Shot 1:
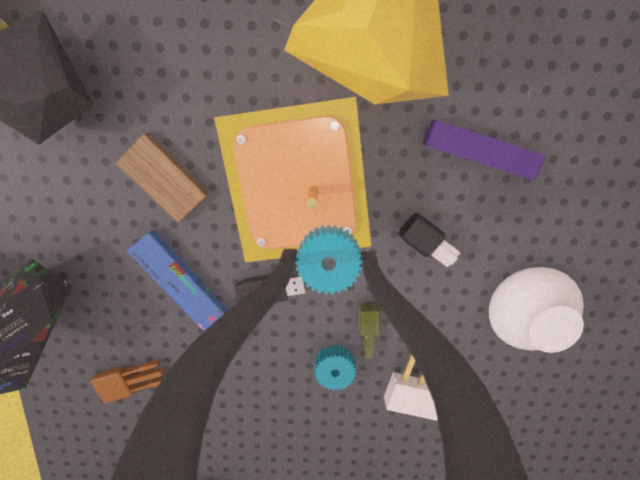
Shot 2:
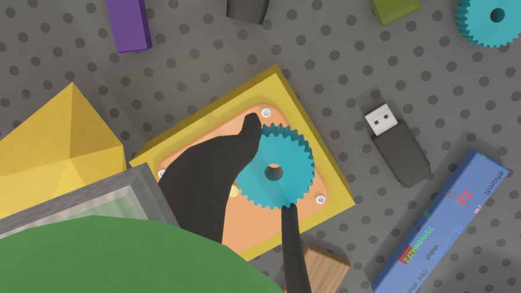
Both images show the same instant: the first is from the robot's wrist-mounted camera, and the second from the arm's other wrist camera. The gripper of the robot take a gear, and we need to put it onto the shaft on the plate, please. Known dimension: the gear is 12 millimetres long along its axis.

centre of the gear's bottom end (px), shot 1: (329, 254)
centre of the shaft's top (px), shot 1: (312, 203)
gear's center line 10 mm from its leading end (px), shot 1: (328, 262)
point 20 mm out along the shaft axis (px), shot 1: (310, 215)
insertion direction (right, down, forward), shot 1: [0.01, -0.32, 0.95]
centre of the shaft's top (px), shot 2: (232, 191)
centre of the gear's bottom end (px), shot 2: (274, 159)
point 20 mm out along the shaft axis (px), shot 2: (226, 213)
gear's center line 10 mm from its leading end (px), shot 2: (274, 169)
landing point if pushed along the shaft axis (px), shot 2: (274, 153)
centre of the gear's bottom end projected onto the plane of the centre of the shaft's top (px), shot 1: (328, 248)
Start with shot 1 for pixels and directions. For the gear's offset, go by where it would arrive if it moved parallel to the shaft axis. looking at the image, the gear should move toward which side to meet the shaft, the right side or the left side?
the left side
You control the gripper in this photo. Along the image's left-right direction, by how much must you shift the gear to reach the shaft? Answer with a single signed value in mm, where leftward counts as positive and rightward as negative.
+8.2 mm
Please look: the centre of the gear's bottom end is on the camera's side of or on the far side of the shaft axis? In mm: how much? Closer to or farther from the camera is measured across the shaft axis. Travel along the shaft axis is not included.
21.3 mm to the far side
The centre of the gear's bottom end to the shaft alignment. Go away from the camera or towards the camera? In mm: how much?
21.3 mm towards
